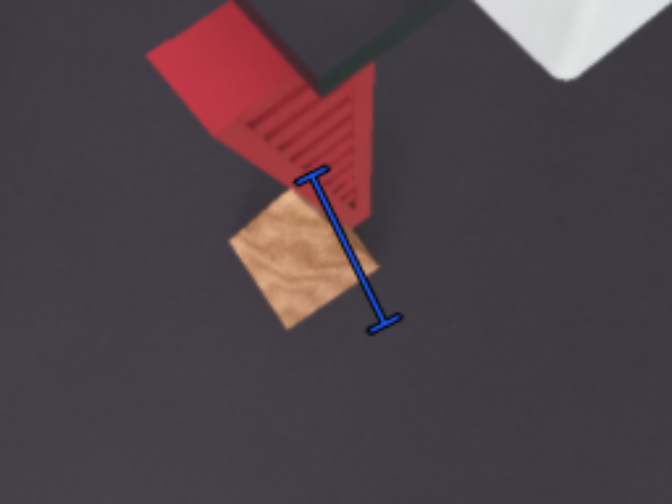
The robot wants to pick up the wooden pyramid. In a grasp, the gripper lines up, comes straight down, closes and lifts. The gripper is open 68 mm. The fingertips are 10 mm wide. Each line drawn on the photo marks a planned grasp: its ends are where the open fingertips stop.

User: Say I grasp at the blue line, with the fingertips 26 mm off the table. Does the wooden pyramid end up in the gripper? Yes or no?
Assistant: Yes
